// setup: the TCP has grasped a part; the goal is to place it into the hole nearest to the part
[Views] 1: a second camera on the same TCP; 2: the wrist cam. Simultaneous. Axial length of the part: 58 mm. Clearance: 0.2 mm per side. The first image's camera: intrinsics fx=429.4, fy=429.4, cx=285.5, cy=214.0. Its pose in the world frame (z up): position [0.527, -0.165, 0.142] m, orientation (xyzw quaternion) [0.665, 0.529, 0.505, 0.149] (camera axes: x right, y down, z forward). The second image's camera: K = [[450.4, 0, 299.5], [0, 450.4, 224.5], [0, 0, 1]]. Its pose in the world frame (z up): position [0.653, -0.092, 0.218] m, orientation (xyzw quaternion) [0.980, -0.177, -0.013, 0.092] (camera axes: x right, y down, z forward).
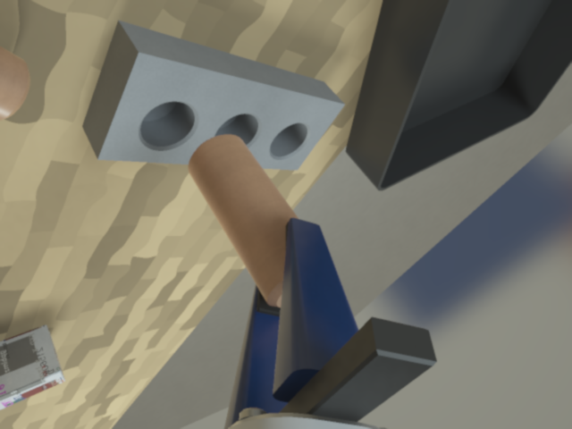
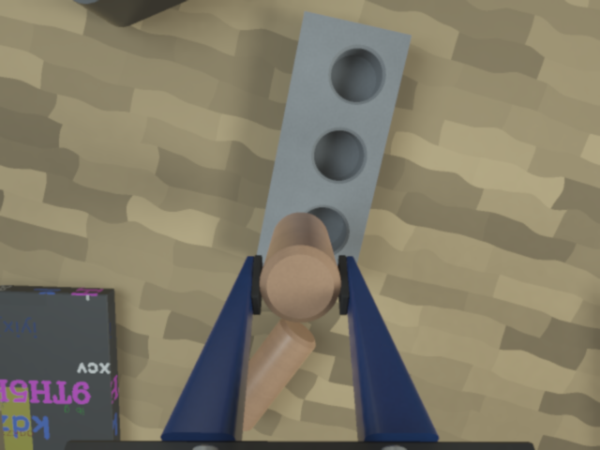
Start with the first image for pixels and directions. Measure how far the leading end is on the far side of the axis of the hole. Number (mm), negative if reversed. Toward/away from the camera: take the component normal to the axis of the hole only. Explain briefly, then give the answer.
Leading end at (214, 155), hole at (169, 127)
Gap along the axis ≈ 28.1 mm
Pushed straight in, it lands at (182, 105)
Its miss has a component of 12.5 px towards the camera
Scale that way ≈ 1.94 px/mm
Offset = 12.5 / 1.94 = 6.4 mm
=> -6.4

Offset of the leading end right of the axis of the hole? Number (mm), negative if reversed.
8.4
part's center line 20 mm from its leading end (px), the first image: (241, 195)
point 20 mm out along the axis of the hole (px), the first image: (191, 161)
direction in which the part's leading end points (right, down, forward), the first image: [-0.51, -0.73, 0.45]
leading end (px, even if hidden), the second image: (300, 238)
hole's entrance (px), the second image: (322, 231)
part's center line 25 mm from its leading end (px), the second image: (300, 255)
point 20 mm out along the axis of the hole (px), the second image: (325, 241)
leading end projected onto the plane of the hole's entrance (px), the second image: (299, 225)
